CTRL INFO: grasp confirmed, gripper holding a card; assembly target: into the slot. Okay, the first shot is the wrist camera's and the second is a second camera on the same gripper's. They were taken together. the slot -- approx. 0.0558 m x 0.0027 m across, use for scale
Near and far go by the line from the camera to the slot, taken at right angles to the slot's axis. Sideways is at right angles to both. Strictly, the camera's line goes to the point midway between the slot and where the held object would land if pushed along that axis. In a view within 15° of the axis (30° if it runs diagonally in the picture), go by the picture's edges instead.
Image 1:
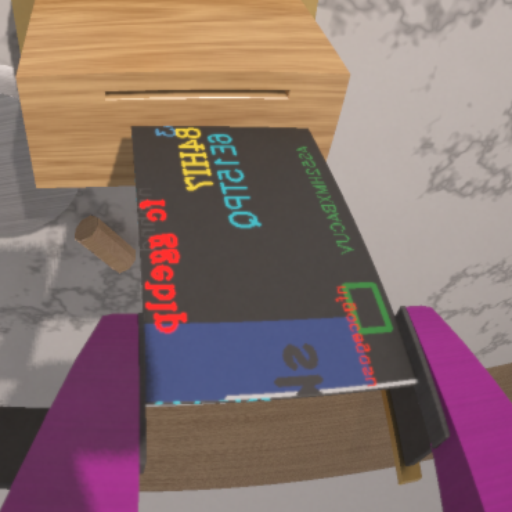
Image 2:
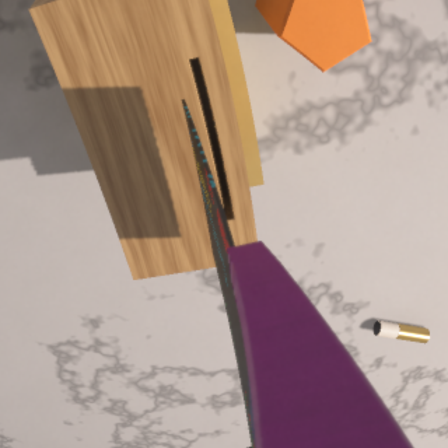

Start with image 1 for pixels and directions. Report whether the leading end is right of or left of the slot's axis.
Right

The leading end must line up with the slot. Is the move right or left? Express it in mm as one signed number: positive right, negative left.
-4.3

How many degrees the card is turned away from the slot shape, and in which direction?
2° clockwise

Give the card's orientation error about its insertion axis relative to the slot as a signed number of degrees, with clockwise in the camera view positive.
2°

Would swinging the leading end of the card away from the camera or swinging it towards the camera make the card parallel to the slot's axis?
Towards

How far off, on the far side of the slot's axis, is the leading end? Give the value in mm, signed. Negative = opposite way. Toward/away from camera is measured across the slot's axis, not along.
7.7

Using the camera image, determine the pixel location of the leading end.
[222, 127]

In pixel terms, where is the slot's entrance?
[199, 94]

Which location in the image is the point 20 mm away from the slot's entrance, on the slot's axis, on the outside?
[209, 136]

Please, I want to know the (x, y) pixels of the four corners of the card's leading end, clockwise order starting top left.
[135, 125], [303, 127], [303, 130], [135, 128]

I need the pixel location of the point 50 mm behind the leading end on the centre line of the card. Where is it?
[260, 252]

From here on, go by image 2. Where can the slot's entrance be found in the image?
[215, 146]

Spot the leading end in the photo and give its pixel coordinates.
[201, 182]

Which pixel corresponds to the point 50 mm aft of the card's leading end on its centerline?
[235, 309]

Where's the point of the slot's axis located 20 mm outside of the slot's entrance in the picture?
[222, 183]

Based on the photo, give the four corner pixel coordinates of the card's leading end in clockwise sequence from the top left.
[182, 104], [185, 103], [214, 248], [211, 249]

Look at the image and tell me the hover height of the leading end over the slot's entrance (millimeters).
8.1 mm

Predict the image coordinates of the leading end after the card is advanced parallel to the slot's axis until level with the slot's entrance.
[199, 167]

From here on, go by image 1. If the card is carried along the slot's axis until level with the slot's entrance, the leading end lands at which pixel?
[218, 110]

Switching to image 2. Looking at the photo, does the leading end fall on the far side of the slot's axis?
Yes

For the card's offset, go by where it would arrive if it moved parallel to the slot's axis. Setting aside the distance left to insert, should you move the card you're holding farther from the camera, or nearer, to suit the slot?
Nearer
